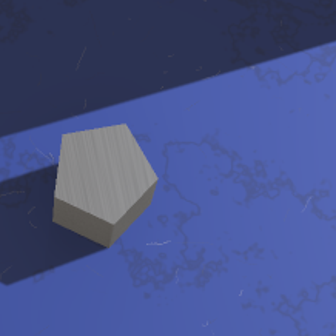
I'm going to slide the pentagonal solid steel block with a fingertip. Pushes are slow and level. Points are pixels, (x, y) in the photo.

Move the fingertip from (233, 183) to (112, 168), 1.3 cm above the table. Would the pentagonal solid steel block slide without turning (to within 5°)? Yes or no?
No
